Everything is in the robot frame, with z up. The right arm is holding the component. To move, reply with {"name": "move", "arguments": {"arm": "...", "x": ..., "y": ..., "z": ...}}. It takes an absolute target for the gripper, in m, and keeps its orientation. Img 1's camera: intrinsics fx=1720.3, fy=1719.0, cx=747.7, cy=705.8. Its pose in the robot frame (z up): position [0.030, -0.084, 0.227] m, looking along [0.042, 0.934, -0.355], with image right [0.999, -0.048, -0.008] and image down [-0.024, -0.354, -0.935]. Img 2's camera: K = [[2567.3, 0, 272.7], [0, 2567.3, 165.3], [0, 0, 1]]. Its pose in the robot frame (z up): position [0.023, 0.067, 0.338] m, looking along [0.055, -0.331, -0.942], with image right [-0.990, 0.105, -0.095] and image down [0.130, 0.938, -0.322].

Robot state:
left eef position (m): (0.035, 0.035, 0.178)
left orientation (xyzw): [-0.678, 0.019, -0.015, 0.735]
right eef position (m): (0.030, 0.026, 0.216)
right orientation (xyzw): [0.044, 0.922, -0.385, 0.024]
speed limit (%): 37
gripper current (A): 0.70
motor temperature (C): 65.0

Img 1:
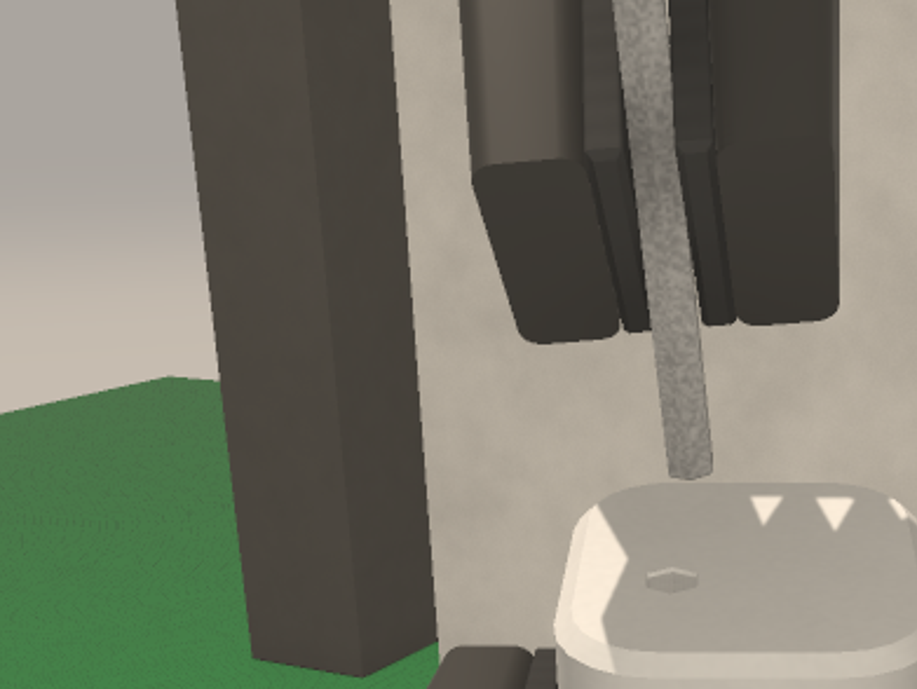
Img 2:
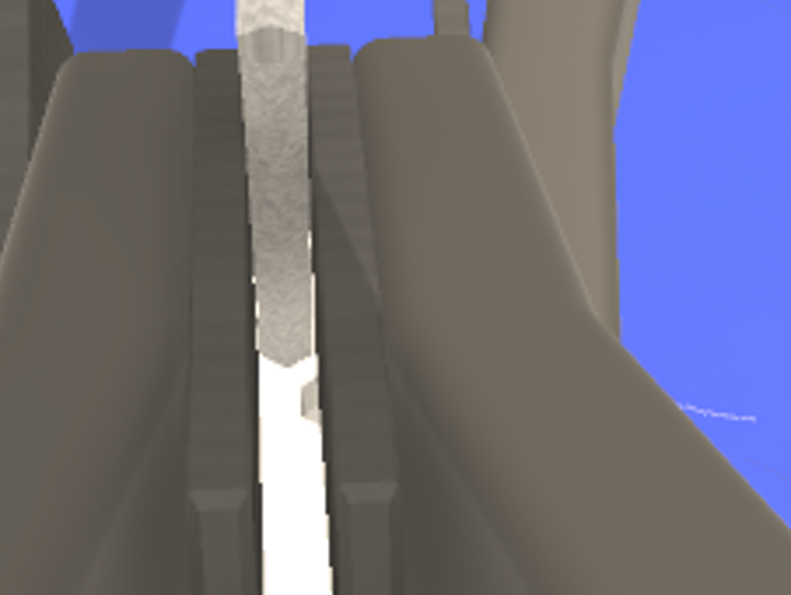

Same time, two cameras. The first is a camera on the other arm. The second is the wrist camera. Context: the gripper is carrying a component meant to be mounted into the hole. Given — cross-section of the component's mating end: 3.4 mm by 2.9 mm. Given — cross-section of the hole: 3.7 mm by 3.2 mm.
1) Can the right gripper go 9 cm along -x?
{"name": "move", "arguments": {"arm": "right", "x": -0.060, "y": 0.026, "z": 0.216}}

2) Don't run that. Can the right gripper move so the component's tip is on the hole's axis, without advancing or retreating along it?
{"name": "move", "arguments": {"arm": "right", "x": 0.028, "y": 0.026, "z": 0.216}}
